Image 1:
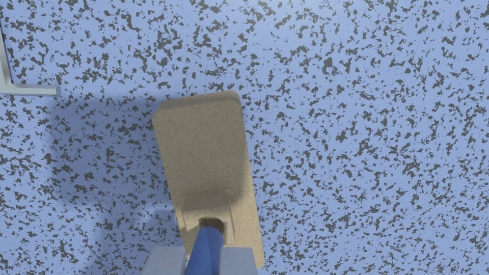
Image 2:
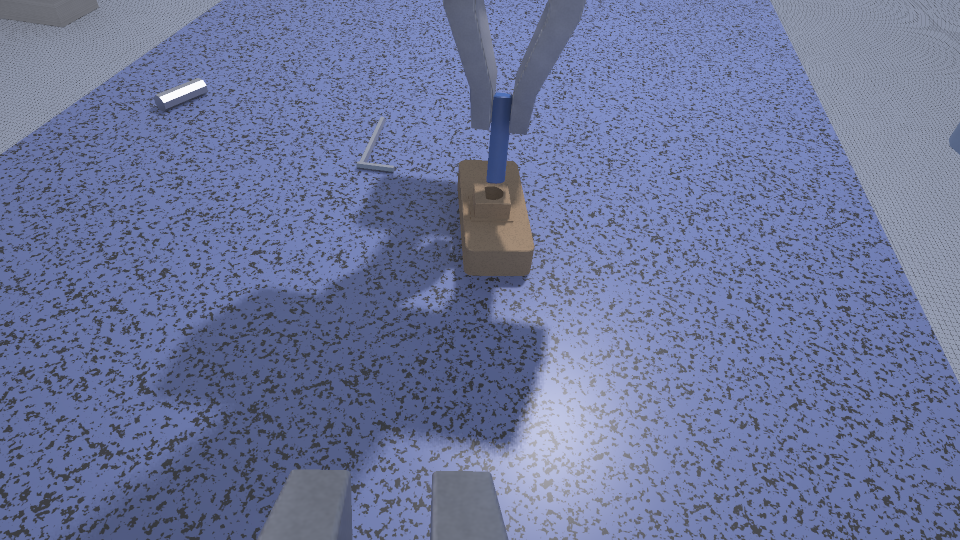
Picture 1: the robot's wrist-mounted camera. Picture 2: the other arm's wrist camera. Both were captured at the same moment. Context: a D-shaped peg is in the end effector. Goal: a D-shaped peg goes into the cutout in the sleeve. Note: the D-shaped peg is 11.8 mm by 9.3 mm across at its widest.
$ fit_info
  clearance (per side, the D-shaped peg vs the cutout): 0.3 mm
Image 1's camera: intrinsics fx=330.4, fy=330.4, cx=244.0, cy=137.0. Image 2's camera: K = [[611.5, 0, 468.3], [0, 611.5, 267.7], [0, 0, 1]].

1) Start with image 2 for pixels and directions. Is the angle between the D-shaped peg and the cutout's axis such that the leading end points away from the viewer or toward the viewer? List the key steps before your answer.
If it were straight, the D-shaped peg would be seen about 56° from end-on
It's seen about 73° from end-on
Its rear end leans 73 - 56 = 17° away from the viewer, so its leading end points toward the viewer
So: toward
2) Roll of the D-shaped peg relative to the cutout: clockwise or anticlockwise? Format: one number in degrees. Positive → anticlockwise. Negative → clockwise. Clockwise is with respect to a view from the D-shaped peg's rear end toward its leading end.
-11
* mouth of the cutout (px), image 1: (209, 228)
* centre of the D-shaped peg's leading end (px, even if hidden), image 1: (208, 241)
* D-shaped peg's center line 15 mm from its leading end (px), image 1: (204, 257)
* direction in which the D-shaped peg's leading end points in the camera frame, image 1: [-0.03, -0.04, 1.00]
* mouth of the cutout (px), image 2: (492, 193)
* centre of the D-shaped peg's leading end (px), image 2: (493, 180)
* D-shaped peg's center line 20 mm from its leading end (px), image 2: (496, 142)
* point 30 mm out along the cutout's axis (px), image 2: (497, 143)
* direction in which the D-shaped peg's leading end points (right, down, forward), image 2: [-0.07, 0.90, 0.42]
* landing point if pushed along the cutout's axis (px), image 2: (492, 193)
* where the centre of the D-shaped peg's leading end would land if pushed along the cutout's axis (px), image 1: (209, 228)
